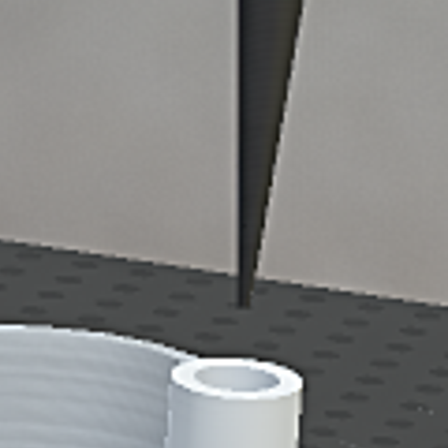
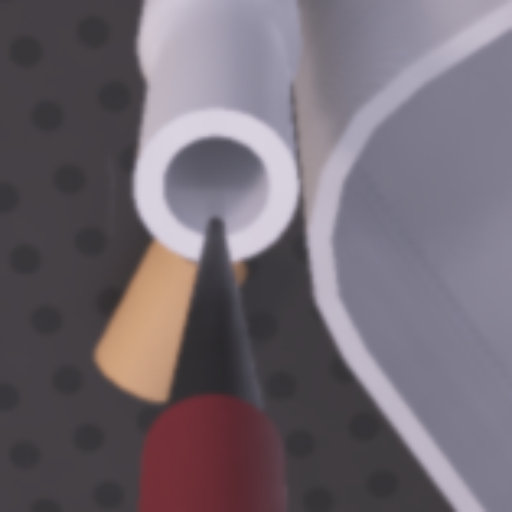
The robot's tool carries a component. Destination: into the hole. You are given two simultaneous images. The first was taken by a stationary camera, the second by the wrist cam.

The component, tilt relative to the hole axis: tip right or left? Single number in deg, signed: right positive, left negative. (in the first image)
-1
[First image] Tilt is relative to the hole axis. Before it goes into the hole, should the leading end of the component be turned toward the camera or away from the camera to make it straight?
away
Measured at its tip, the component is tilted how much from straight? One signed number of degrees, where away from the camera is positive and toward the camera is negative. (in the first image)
-2°
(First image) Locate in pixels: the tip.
[243, 307]
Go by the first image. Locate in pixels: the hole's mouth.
[236, 378]
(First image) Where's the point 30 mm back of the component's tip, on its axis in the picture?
[267, 34]
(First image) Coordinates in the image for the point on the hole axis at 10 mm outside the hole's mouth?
[243, 289]
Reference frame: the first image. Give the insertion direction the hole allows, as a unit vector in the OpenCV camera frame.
[-0.09, 0.94, 0.33]
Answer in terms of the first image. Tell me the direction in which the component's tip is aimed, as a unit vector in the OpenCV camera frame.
[-0.11, 0.95, 0.30]
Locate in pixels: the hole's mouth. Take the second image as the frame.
[216, 186]
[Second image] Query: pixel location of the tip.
[215, 225]
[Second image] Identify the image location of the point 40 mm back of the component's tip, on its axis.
[213, 488]
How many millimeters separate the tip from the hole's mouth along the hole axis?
8 mm
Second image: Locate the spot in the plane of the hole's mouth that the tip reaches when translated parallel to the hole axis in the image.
[216, 190]
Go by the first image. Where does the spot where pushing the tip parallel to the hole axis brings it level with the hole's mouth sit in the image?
[238, 377]
